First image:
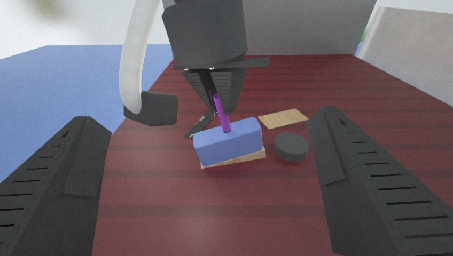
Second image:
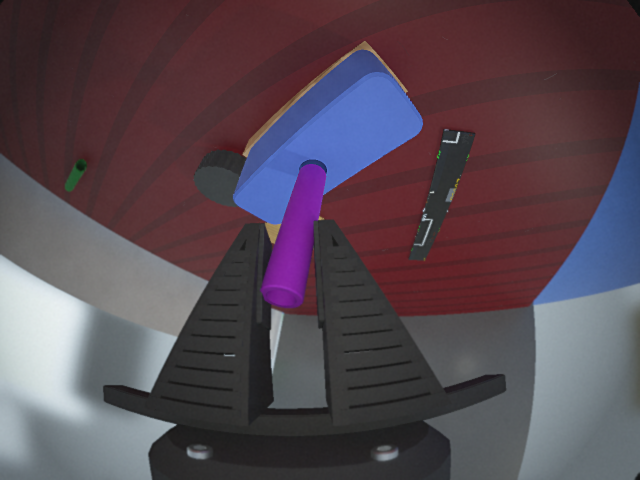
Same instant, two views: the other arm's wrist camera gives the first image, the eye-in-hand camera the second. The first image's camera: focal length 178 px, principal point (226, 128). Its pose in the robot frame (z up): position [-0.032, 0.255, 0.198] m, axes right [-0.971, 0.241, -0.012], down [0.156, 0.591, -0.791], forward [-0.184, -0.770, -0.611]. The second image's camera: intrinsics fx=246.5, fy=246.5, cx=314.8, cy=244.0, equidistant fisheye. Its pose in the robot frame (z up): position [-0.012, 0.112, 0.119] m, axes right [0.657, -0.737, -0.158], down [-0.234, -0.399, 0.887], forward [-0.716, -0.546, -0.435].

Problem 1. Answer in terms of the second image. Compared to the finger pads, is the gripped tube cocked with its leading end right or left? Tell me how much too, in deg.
right, 10.6°

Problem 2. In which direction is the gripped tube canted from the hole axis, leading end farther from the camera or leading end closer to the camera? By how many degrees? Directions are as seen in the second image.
farther, 7.6°

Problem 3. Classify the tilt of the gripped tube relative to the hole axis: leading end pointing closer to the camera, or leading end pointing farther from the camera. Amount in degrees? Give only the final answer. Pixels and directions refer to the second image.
farther, 7.6°

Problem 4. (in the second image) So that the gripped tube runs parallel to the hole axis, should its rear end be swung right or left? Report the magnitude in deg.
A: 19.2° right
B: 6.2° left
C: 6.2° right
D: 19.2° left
C

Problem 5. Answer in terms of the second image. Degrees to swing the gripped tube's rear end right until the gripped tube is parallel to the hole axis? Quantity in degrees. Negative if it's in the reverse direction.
6.2
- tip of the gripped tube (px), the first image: (226, 128)
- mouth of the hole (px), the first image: (227, 130)
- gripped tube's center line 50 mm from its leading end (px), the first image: (219, 100)
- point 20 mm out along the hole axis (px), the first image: (224, 118)
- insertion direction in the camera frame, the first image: [0.18, 0.76, 0.63]
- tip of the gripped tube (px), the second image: (312, 176)
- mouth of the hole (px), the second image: (312, 170)
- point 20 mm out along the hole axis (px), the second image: (310, 205)
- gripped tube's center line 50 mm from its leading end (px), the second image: (285, 279)
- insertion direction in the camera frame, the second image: [0.04, -0.83, 0.55]
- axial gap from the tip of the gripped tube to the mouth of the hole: 0.0035 m
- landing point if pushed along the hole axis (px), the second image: (312, 170)
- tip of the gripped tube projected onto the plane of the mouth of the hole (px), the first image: (227, 130)

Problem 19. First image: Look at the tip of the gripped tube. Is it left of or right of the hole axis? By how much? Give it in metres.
right, 0.0001 m
